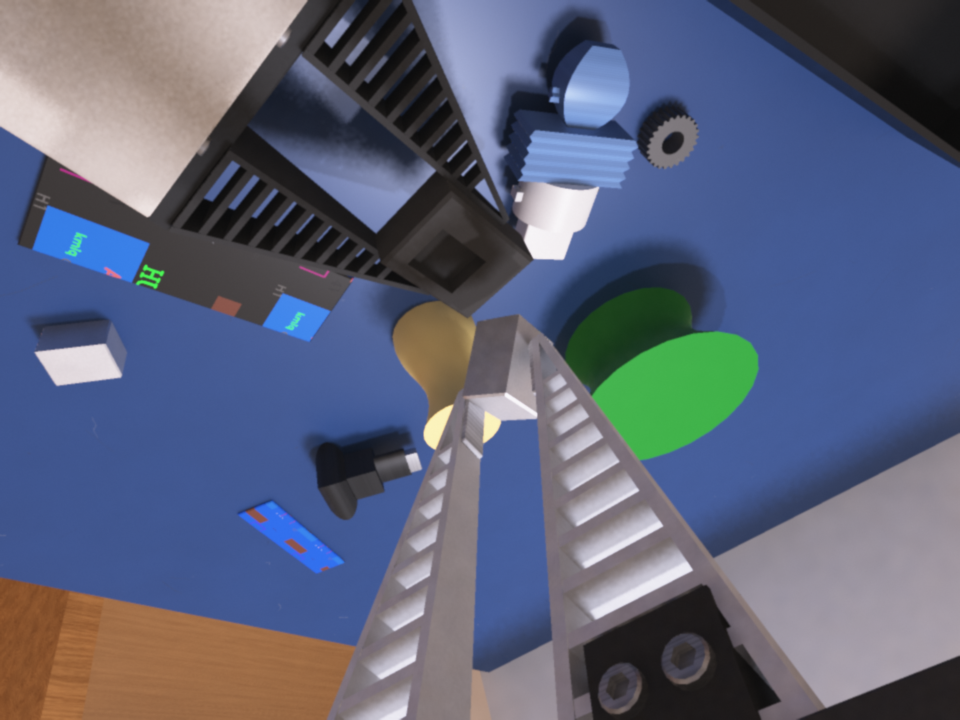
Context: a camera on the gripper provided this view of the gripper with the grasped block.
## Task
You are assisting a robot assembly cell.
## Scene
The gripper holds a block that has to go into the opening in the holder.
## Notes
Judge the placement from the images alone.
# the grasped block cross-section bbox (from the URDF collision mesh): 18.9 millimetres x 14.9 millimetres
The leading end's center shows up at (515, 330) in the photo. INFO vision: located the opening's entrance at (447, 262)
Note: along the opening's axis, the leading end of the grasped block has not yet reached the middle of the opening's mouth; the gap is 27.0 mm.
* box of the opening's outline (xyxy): [407, 228, 486, 293]
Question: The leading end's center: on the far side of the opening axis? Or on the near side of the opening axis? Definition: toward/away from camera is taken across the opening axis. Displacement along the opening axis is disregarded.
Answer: far side
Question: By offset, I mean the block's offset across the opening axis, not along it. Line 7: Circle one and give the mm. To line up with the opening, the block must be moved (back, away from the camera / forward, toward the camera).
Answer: Forward, toward the camera, 11.8 mm
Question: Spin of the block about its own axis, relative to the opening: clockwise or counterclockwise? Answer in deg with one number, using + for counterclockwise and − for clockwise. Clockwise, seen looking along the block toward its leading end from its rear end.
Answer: -5
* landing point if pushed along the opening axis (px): (492, 275)
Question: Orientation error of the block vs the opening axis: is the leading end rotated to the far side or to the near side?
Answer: near side
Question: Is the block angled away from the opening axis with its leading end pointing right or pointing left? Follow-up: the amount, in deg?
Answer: right, 29°
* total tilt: 32°
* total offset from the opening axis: 16.7 mm
